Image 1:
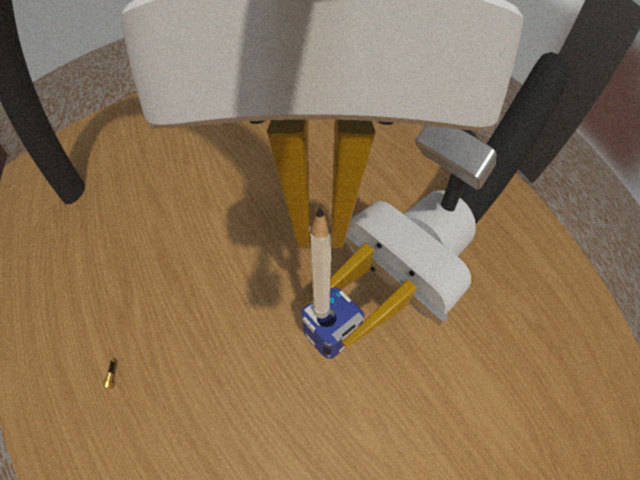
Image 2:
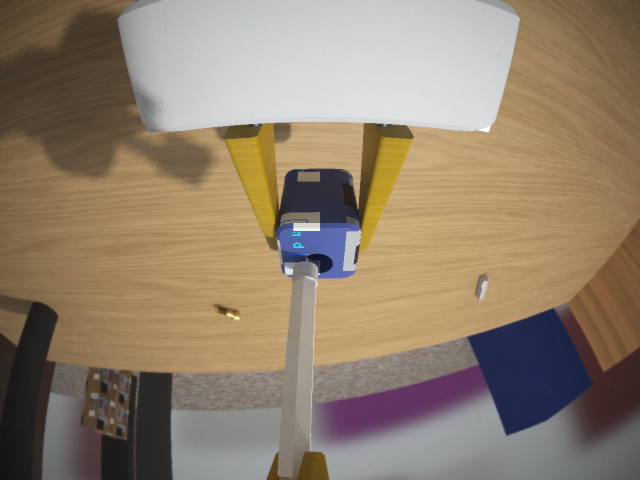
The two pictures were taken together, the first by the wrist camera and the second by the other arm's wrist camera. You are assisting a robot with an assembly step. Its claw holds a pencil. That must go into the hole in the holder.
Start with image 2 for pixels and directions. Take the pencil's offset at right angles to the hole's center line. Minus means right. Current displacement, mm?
5.1 mm
